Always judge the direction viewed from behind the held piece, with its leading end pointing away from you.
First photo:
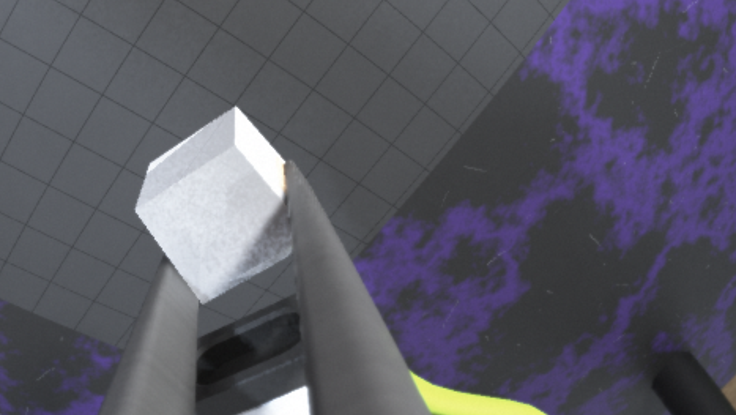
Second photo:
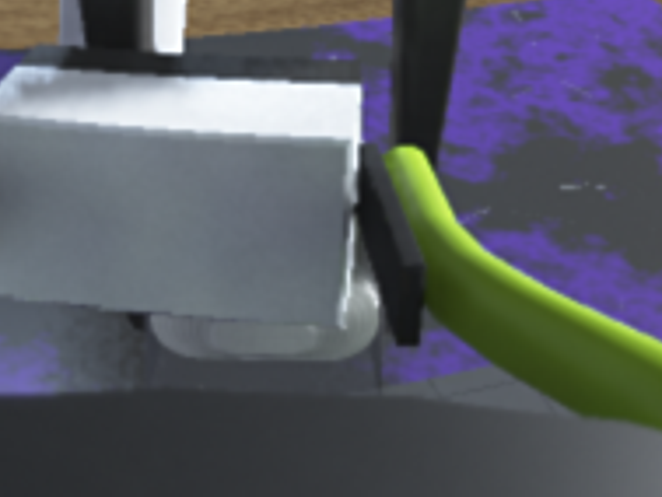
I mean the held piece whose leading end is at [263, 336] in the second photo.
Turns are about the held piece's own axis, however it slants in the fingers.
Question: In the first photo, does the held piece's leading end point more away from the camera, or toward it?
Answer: away
